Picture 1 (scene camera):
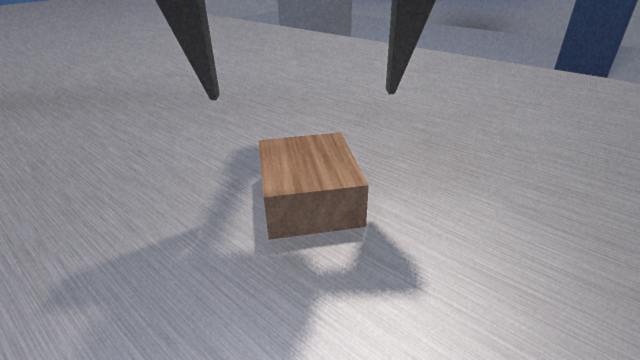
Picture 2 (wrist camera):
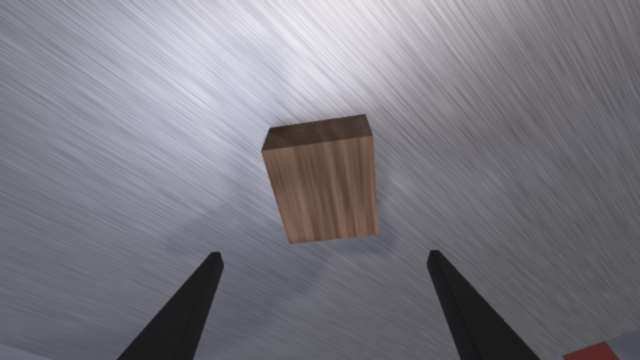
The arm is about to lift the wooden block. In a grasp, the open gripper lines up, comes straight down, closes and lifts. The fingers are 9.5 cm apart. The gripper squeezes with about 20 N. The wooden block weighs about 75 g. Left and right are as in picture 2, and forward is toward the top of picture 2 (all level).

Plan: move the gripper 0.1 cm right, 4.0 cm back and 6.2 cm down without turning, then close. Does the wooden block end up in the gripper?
No

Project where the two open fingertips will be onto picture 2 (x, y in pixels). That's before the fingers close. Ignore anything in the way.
(259, 228) and (391, 227)

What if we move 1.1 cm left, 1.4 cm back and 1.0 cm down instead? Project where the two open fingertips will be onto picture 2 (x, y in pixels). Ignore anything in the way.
(211, 261) and (394, 259)

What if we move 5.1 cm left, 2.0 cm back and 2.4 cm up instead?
(96, 333) and (317, 332)
